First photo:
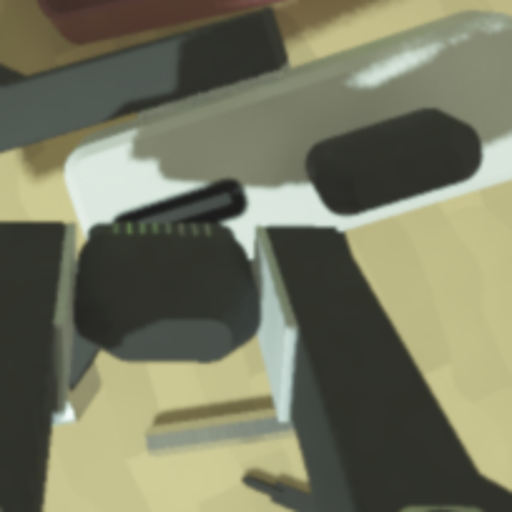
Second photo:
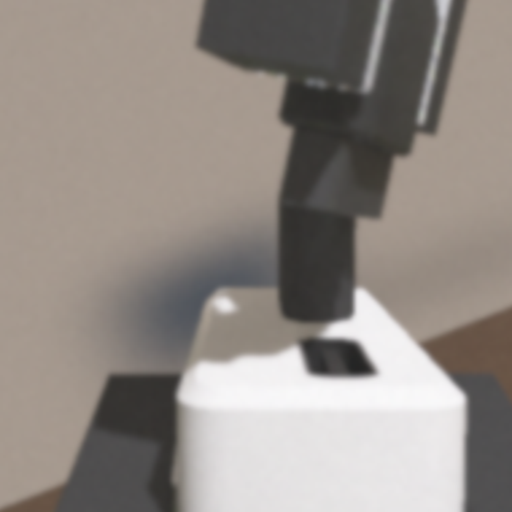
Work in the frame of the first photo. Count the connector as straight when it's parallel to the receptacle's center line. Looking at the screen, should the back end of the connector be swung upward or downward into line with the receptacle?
upward
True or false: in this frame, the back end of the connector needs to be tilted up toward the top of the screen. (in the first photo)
True
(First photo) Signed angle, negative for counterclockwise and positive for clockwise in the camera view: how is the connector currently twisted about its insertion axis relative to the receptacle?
20°
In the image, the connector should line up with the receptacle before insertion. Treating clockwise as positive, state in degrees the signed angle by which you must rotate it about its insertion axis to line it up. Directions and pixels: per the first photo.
-20°
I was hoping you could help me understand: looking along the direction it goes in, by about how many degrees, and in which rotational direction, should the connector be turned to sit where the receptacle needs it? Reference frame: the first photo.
20° counterclockwise
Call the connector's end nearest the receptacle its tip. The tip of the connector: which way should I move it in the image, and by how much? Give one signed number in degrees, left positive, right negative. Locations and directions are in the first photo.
-4°
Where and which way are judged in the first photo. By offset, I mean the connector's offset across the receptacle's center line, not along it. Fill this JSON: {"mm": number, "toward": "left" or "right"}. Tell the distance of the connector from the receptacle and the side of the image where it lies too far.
{"mm": 2.3, "toward": "left"}
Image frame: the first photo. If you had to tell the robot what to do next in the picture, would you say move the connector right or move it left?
I'd say move it right.
